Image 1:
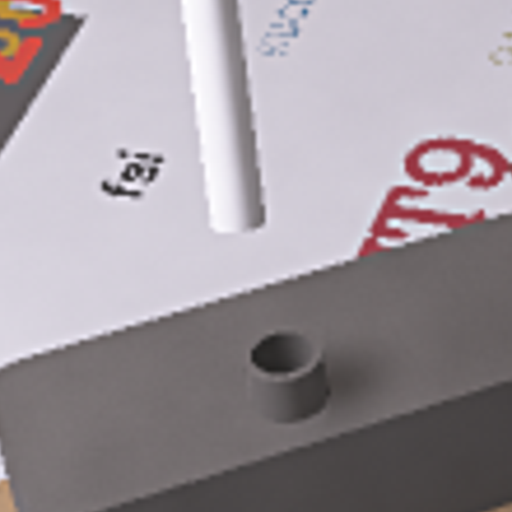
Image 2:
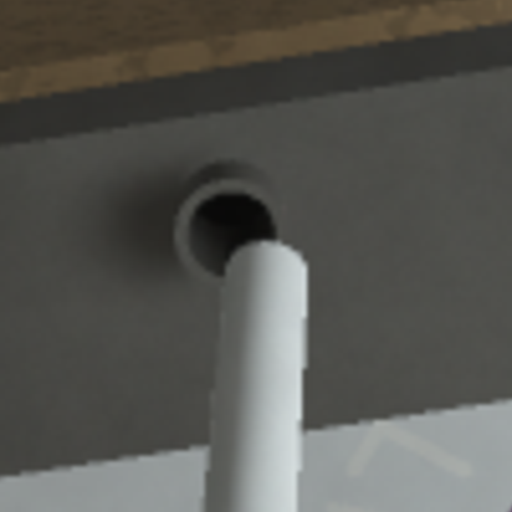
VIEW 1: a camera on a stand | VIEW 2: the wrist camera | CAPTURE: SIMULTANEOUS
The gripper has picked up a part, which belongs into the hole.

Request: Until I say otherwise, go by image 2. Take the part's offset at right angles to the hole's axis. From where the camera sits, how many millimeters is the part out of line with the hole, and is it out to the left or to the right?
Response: 3 mm, to the right
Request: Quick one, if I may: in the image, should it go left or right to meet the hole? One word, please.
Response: left
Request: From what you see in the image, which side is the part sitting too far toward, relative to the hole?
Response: The right
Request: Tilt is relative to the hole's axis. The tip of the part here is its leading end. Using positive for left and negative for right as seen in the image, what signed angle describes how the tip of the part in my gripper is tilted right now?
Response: -4°
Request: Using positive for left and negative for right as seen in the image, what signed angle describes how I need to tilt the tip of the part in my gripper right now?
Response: 4°
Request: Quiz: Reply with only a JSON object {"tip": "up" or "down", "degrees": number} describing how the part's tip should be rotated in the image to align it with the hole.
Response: {"tip": "down", "degrees": 20}
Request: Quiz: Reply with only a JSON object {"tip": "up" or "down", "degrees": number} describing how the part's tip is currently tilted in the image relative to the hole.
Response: {"tip": "up", "degrees": 20}
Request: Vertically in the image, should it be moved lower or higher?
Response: Lower
